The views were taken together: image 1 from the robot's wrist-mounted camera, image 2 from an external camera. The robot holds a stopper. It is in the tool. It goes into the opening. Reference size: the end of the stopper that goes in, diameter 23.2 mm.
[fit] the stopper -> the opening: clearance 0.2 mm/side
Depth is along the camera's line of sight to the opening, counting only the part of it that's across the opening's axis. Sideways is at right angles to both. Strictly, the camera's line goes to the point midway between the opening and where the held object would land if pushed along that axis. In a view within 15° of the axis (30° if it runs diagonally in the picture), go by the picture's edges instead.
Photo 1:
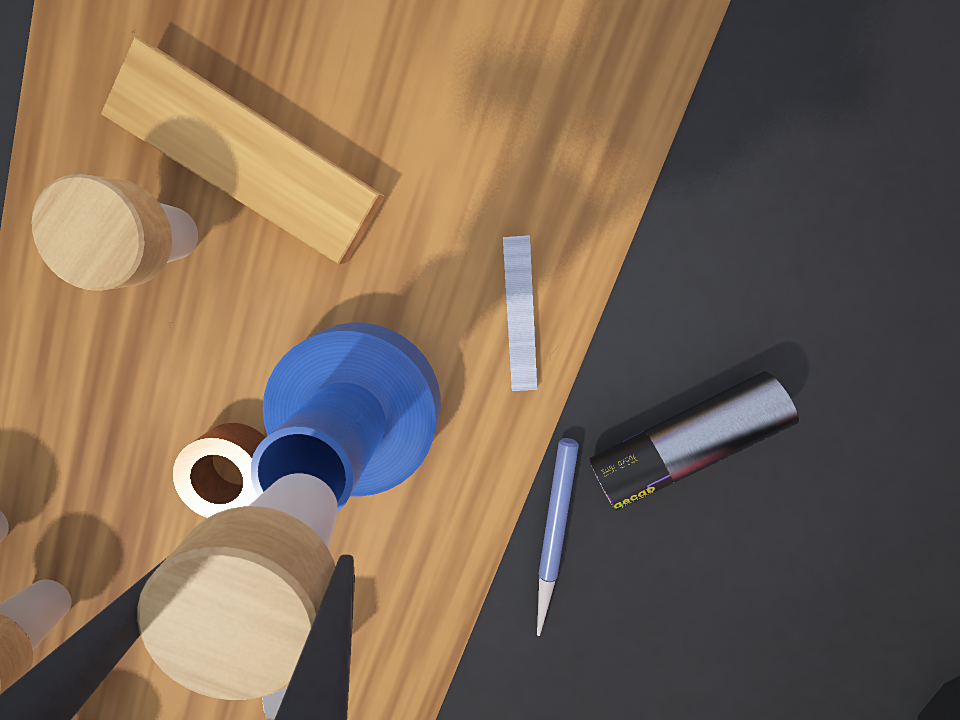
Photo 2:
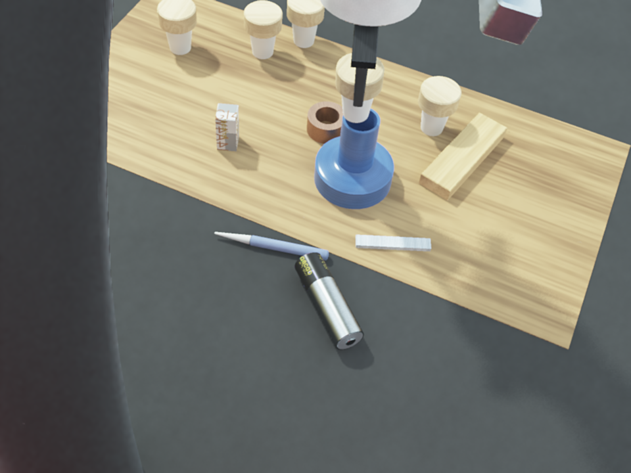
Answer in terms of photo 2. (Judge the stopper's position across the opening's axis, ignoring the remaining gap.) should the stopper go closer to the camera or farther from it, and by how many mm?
farther from the camera, 2.5 mm

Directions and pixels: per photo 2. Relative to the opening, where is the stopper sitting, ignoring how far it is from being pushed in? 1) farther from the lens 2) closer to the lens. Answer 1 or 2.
2

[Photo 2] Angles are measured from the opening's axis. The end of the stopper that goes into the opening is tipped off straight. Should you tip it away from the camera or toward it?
toward

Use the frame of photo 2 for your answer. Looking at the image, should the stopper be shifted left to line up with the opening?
No

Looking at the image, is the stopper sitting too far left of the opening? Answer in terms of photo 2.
Yes
